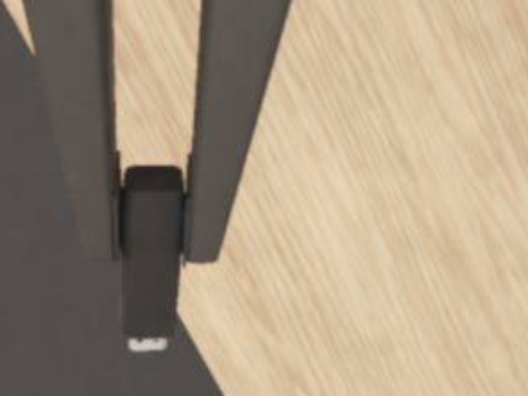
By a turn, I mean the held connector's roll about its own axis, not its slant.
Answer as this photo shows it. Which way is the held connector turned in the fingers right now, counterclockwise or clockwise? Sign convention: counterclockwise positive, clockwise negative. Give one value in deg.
4
